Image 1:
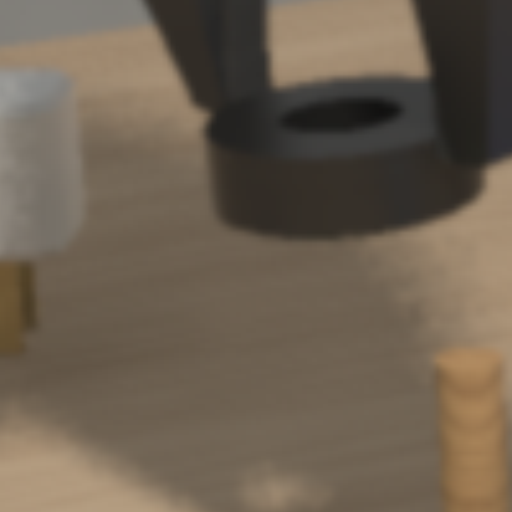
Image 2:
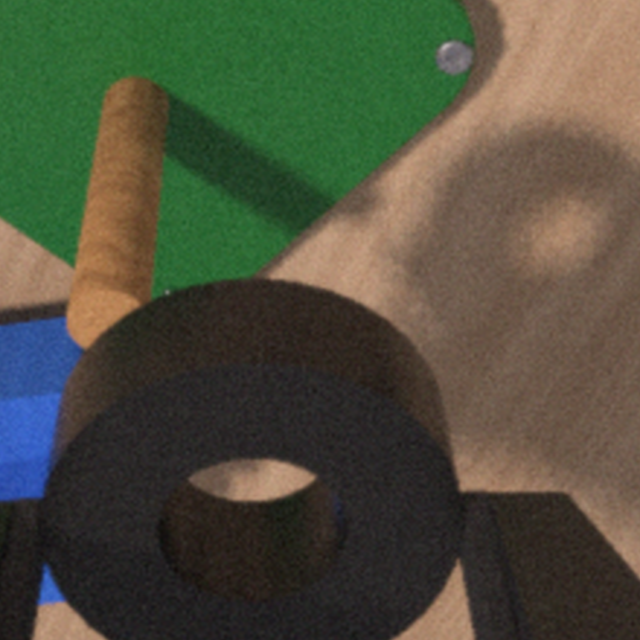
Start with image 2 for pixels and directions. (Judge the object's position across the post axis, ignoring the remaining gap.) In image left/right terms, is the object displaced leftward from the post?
No

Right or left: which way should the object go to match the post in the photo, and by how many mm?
Left, 13.7 mm

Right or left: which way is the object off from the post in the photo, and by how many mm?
Right, 13.7 mm

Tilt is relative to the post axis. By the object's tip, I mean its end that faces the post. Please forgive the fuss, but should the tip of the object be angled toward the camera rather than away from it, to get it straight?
Yes

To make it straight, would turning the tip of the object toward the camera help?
Yes

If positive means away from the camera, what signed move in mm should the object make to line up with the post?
+5.7 mm
